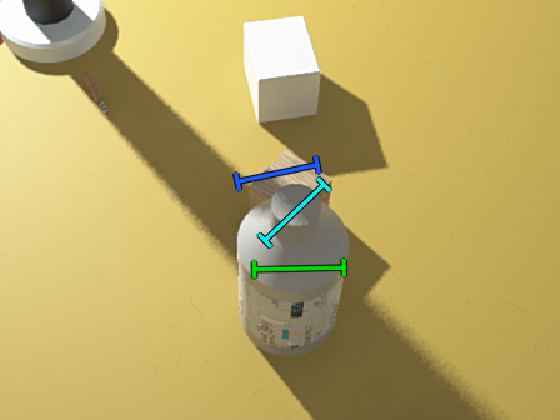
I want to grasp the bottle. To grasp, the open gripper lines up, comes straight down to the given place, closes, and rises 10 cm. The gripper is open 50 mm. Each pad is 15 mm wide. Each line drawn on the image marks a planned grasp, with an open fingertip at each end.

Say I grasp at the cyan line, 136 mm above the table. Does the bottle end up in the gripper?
Yes.
